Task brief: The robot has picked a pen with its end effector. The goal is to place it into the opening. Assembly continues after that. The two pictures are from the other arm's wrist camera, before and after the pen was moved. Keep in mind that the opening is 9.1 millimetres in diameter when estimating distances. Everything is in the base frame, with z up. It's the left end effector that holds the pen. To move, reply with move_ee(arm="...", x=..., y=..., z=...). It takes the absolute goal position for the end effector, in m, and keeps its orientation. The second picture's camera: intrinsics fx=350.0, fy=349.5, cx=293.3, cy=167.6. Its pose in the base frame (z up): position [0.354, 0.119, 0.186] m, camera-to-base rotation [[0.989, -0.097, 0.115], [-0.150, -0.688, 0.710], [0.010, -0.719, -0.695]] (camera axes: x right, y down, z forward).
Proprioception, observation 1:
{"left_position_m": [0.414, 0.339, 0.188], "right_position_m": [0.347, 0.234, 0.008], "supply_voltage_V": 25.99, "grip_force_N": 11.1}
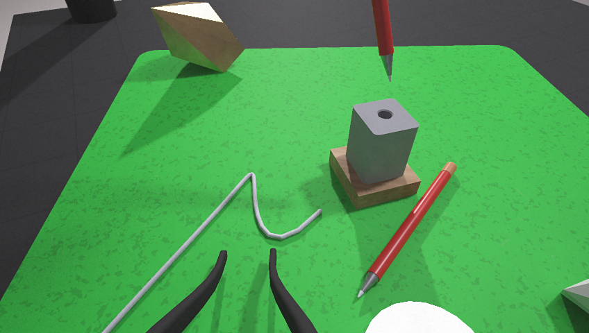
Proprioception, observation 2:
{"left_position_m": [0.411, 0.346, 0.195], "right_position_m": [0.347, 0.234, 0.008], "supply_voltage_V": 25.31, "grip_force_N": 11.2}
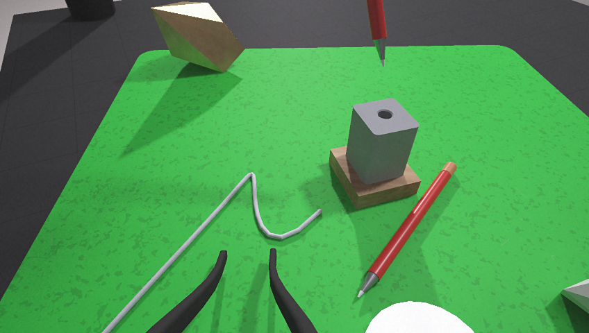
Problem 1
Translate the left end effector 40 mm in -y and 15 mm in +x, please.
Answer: move_ee(arm="left", x=0.426, y=0.306, z=0.195)
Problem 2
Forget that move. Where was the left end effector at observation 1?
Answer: [0.414, 0.339, 0.188]
